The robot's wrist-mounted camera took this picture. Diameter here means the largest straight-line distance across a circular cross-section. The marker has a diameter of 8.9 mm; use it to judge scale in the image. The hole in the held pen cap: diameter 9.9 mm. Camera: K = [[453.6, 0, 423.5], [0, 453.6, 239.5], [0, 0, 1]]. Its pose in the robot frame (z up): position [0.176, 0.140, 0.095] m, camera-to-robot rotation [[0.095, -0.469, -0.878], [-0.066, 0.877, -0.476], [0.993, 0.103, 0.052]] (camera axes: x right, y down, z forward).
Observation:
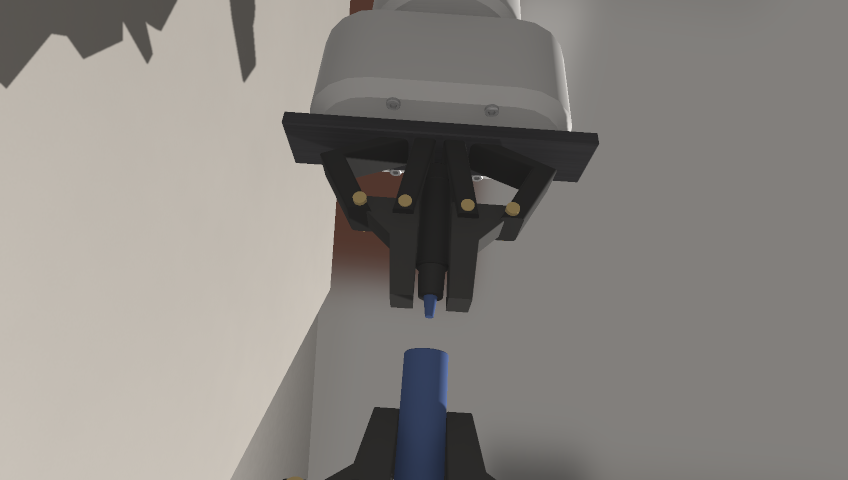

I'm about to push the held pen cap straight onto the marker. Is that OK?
Yes. It's lined up and straight, so guide it straight on.
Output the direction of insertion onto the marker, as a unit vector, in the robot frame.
[0.00, -1.00, -0.01]
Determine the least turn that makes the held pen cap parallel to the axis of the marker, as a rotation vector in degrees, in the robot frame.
[0, 0, 0]
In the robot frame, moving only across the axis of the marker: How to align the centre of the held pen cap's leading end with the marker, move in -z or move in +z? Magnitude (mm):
+z, 0.3 mm
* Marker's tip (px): (429, 317)
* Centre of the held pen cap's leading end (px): (426, 353)
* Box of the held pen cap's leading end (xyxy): [404, 347, 448, 359]
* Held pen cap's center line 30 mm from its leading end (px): (419, 466)
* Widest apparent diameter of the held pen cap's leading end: 44 px
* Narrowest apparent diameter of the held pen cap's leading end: 11 px
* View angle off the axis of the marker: 71 degrees
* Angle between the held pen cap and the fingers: 45 degrees
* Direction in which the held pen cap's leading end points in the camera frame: [0.06, -0.88, 0.48]
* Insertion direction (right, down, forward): [0.06, -0.88, 0.48]
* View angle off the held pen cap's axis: 76 degrees
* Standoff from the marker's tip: 11.4 mm
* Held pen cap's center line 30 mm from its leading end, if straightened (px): (419, 466)
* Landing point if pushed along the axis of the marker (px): (428, 316)
